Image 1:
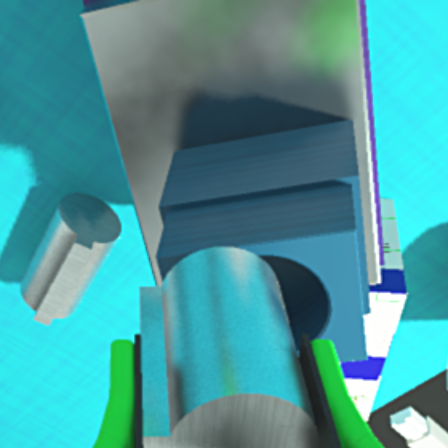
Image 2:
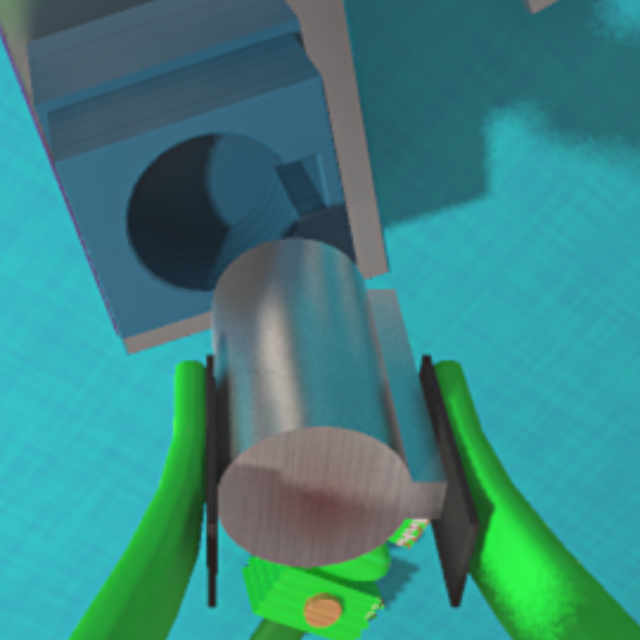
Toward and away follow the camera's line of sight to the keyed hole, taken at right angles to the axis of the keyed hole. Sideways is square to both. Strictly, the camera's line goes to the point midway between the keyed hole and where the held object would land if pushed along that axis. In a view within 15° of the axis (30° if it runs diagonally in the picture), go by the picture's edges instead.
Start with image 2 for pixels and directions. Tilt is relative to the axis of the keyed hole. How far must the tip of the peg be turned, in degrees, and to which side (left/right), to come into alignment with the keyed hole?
9 degrees, left
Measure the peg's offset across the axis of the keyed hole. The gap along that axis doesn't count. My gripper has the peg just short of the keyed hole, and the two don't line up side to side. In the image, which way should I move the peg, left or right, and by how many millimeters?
Left, 6.4 mm
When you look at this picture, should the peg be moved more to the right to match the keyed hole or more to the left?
left
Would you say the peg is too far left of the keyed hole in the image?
No
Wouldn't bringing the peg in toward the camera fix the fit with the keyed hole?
Yes
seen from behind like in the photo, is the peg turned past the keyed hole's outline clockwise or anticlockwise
clockwise
